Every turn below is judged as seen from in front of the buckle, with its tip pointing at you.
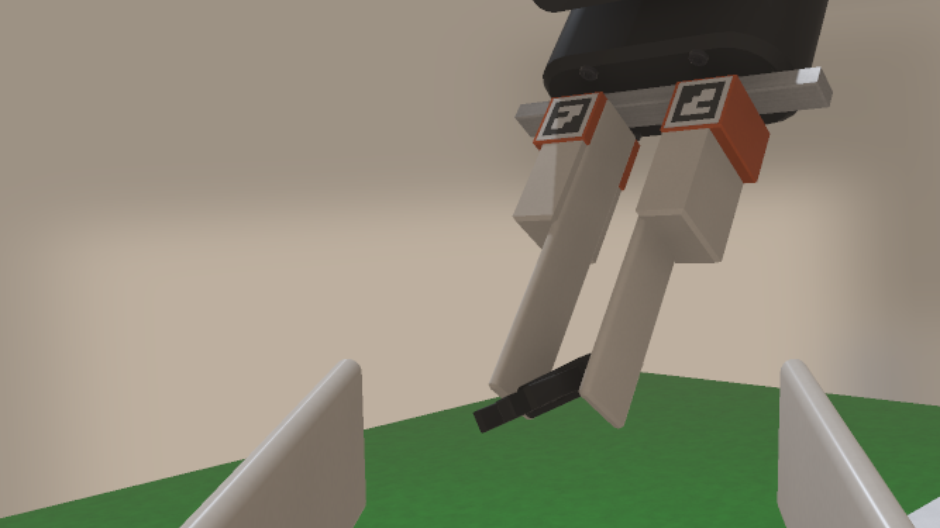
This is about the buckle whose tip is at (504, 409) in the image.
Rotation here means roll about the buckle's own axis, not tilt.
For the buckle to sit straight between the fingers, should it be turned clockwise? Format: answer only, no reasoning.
yes
